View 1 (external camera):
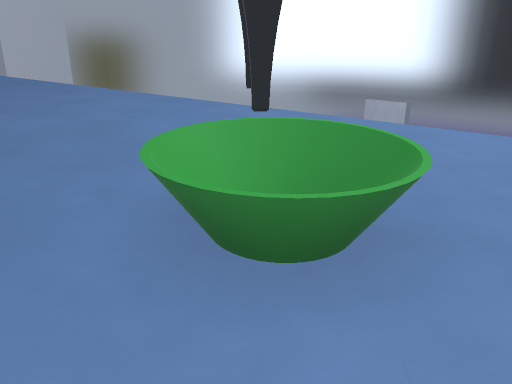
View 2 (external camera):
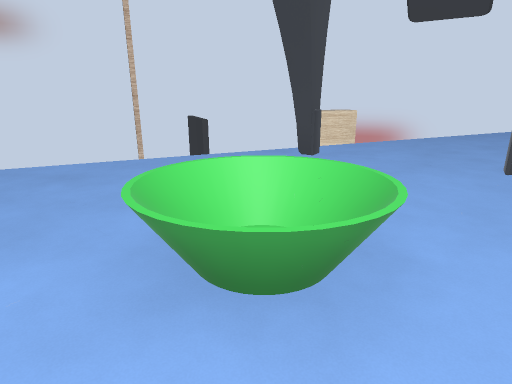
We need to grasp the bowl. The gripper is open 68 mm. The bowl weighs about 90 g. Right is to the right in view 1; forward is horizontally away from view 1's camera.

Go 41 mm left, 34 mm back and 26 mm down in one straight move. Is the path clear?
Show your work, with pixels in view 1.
Path of the gripper's tip: (255, 97) to (172, 160)
Height above the table: 52 mm to 26 mm
After 51 mm, a finger hits the bowl at (167, 173).
Answer: No
